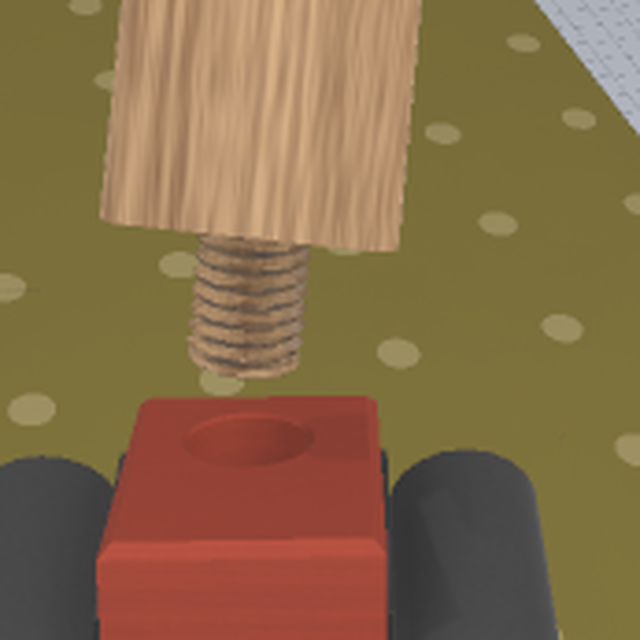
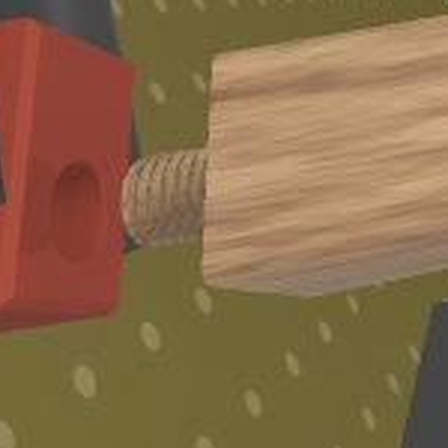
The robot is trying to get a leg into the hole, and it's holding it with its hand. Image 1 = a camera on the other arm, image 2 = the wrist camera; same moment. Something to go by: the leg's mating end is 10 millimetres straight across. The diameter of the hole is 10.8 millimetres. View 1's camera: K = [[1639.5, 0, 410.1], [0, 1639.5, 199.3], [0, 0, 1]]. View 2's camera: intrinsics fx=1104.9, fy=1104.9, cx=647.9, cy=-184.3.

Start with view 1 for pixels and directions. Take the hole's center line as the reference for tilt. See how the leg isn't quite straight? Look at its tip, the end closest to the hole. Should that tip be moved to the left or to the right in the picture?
Right
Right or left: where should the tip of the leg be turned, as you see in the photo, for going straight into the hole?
right
